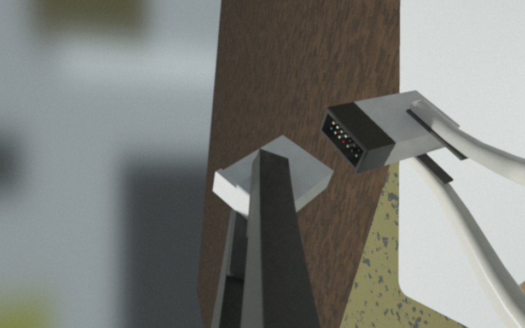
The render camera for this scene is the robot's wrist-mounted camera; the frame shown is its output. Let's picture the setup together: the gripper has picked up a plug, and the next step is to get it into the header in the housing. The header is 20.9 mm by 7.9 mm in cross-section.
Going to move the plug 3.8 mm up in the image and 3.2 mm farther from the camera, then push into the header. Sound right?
Not yet. Swing the plug's rear end 14.4° up in the image and 13.7° farther from the camera, pivoting on its leading end. Then make that move, and push it straight in.

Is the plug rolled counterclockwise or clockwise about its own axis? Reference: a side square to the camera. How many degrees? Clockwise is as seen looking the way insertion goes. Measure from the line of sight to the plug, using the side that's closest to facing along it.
26.2° counterclockwise

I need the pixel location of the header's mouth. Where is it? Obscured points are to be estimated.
[341, 139]

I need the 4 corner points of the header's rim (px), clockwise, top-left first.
[327, 112], [363, 151], [355, 168], [321, 129]

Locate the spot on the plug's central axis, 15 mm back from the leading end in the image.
[274, 181]

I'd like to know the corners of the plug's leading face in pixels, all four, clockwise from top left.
[283, 134], [334, 170], [326, 187], [278, 151]

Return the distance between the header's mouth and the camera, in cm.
13.7 cm

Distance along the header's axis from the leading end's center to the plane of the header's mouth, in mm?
18.6 mm

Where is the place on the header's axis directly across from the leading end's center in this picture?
[296, 150]

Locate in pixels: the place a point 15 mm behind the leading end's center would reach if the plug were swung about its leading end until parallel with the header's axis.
[263, 171]

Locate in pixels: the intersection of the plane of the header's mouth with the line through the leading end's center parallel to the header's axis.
[349, 148]
